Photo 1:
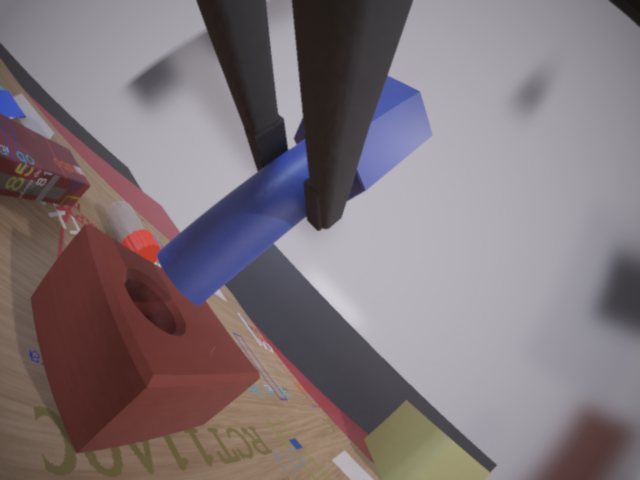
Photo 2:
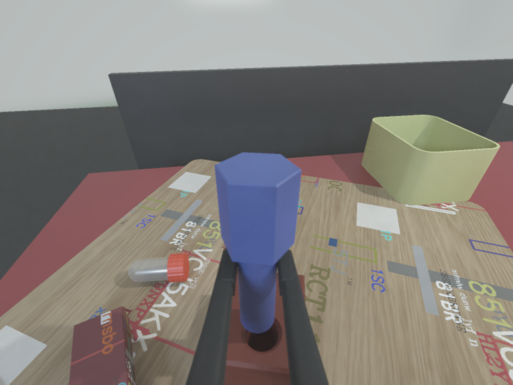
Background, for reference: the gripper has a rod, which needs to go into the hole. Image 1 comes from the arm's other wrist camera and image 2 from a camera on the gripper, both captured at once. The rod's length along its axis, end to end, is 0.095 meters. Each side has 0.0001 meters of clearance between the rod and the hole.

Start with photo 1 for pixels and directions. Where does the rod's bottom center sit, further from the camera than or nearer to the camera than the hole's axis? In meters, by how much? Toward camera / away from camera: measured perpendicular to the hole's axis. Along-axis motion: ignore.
further, 0.0052 m

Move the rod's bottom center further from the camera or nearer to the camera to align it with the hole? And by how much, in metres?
nearer, 0.0052 m

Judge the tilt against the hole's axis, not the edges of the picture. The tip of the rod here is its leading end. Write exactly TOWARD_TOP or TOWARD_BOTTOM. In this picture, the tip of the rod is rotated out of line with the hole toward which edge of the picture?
TOWARD_TOP

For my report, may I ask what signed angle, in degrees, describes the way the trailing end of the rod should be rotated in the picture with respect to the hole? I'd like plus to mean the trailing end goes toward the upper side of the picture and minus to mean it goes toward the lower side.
+2.7°

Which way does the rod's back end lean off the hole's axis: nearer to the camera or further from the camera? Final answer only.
further

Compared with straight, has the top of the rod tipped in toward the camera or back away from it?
It has tipped 3.3 degrees back away from the camera.
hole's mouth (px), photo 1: (155, 301)
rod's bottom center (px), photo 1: (179, 278)
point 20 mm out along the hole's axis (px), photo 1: (204, 253)
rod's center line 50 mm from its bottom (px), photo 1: (308, 174)
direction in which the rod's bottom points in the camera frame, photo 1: [-0.74, 0.63, -0.25]
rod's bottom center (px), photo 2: (257, 316)
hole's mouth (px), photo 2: (261, 331)
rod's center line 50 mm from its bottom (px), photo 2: (257, 252)
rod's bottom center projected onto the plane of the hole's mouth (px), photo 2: (257, 324)
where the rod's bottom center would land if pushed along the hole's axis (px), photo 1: (160, 297)

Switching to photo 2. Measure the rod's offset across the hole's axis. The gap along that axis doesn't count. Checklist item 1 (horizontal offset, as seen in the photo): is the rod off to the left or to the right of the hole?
Left

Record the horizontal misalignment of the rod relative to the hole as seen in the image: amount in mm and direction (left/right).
2.4 mm left

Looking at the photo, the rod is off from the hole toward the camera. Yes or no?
No

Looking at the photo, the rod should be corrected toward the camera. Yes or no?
Yes
